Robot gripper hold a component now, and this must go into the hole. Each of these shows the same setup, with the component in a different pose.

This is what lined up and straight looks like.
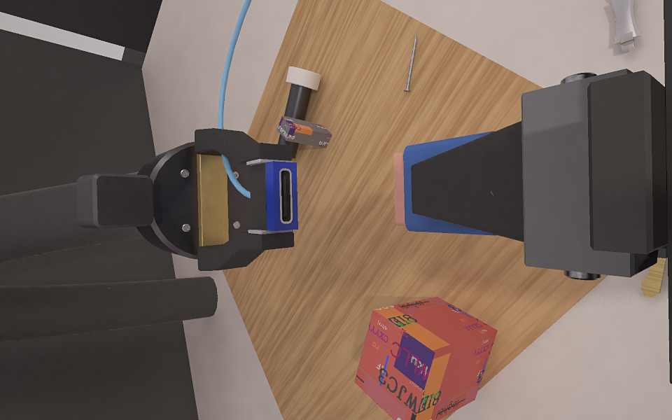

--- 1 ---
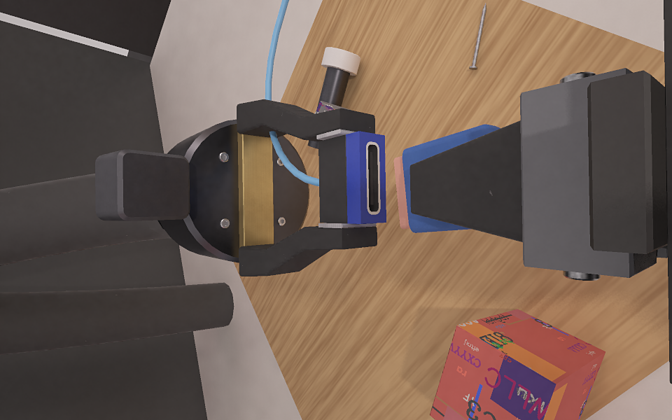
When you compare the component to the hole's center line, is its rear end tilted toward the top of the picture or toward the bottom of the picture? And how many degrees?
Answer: 5 degrees up

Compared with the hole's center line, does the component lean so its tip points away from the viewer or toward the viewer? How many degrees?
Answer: 3 degrees away

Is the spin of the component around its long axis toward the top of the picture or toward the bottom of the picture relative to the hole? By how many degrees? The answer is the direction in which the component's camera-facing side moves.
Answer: 1 degree down

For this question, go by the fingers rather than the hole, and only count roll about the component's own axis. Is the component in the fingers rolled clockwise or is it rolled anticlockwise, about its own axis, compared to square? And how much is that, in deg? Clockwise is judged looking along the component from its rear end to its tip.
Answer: 0 degrees
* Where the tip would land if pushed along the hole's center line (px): (373, 194)
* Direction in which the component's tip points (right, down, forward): [-0.59, 0.11, 0.80]
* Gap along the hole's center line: 12.7 mm

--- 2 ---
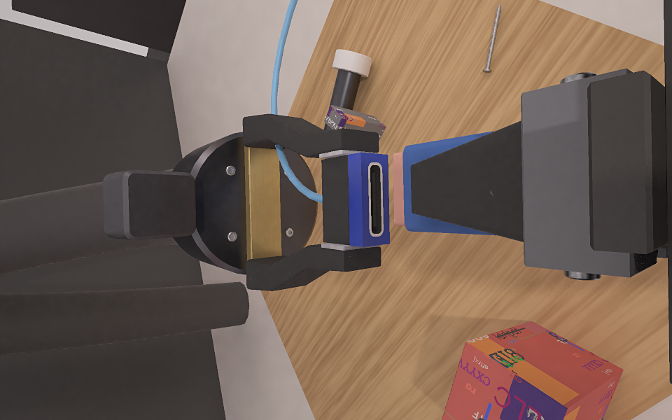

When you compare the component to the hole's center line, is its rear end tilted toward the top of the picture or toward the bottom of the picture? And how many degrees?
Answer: 0 degrees

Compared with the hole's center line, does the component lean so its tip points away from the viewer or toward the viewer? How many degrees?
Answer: 4 degrees toward

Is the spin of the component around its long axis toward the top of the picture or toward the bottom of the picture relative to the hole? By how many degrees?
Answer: 0 degrees

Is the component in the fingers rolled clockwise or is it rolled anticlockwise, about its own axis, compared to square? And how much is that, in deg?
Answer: 0 degrees

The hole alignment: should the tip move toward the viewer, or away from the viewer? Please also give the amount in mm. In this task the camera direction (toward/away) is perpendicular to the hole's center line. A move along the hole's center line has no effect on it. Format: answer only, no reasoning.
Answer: 0.2 mm toward
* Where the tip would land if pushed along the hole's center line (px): (375, 190)
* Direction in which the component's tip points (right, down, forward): [-0.65, 0.01, 0.76]
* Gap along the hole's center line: 10.3 mm

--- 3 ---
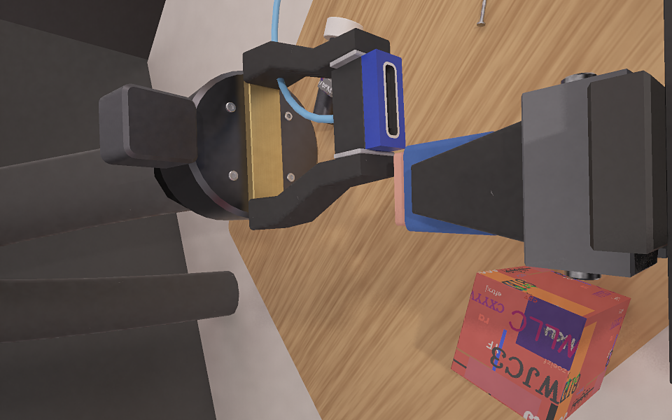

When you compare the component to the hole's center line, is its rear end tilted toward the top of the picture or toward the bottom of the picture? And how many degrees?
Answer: 2 degrees down

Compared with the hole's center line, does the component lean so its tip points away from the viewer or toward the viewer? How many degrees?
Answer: 1 degree away

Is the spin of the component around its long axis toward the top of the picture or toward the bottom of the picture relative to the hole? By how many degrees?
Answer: 0 degrees

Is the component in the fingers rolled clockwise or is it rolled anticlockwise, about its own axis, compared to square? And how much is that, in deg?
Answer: 0 degrees

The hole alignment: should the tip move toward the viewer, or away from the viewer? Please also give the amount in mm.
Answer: 9.2 mm away
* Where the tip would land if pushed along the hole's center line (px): (391, 190)
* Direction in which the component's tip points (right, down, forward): [-0.64, 0.01, 0.77]
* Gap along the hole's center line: 3.2 mm

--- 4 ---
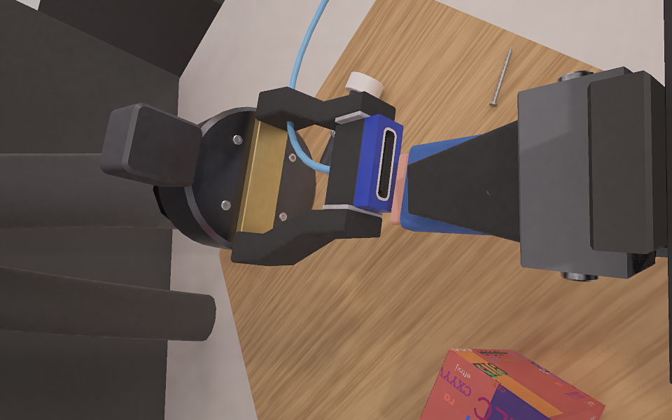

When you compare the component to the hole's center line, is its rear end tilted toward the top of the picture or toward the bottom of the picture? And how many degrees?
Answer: 0 degrees

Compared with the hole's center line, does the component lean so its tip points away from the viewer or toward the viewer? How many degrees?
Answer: 0 degrees

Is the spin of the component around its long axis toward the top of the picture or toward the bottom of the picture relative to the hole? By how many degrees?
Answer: 2 degrees up

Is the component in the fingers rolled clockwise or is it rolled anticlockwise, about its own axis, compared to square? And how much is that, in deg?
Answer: 14 degrees clockwise

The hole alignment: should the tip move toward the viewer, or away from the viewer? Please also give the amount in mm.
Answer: 3.5 mm away
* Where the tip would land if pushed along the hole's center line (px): (381, 190)
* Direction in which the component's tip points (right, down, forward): [-0.64, 0.01, 0.77]
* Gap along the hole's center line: 7.6 mm

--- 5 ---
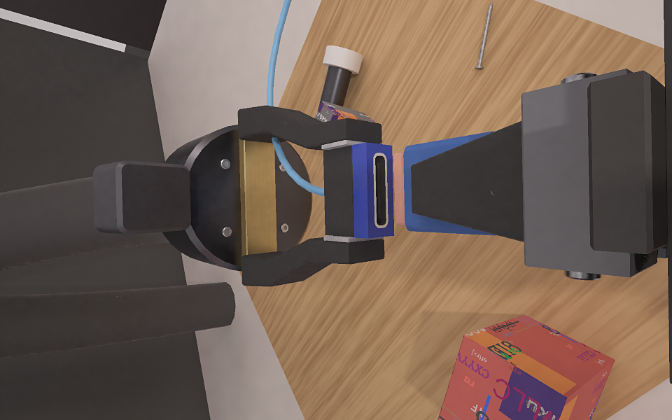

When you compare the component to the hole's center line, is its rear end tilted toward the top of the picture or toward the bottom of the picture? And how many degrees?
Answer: 0 degrees

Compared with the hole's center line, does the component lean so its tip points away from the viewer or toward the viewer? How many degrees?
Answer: 0 degrees

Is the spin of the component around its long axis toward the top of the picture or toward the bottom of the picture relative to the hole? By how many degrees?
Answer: 0 degrees

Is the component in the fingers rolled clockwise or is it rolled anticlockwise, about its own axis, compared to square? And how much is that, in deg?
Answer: 0 degrees

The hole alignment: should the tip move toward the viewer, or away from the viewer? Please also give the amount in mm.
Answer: 0.0 mm
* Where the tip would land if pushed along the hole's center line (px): (380, 190)
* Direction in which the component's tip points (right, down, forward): [-0.64, 0.01, 0.77]
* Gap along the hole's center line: 8.1 mm

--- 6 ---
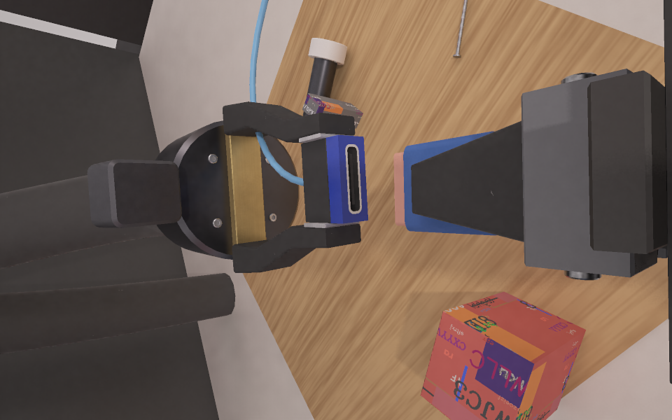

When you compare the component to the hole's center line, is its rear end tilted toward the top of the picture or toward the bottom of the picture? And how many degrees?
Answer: 0 degrees

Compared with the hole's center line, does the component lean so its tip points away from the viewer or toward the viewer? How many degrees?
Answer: 0 degrees

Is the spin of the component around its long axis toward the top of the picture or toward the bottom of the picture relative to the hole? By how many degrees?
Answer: 3 degrees up

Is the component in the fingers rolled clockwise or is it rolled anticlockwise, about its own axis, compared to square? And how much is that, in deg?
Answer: 0 degrees
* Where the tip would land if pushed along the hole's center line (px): (354, 192)
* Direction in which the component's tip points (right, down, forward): [-0.64, 0.01, 0.77]
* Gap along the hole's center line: 21.7 mm

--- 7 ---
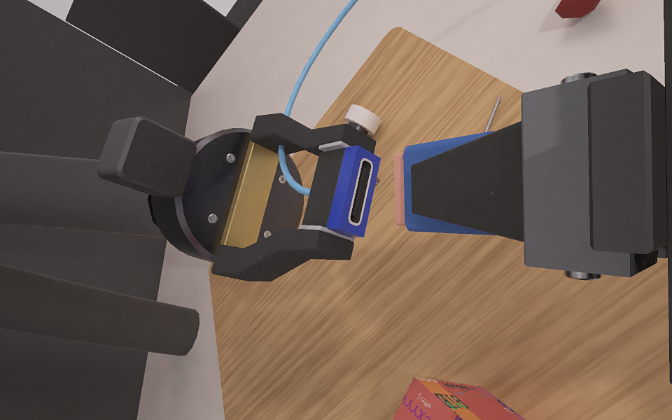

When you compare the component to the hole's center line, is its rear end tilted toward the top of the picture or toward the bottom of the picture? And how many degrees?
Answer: 0 degrees

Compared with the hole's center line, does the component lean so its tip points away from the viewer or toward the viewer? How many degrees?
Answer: 0 degrees

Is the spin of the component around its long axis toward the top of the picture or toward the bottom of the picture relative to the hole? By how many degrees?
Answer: 19 degrees down

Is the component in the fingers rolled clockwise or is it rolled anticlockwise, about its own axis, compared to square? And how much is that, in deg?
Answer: 0 degrees

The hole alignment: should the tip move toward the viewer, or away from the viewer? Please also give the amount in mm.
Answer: 2.2 mm away
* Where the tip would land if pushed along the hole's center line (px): (356, 192)
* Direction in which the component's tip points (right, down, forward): [-0.64, 0.01, 0.77]
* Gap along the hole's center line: 20.3 mm
